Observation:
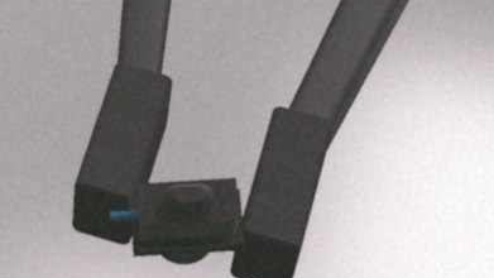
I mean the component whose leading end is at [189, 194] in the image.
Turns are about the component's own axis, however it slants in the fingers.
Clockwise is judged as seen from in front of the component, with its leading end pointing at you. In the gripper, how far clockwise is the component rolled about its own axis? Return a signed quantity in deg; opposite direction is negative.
-20.0
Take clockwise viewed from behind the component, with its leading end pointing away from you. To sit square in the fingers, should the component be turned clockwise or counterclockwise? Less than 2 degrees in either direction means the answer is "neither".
Counterclockwise
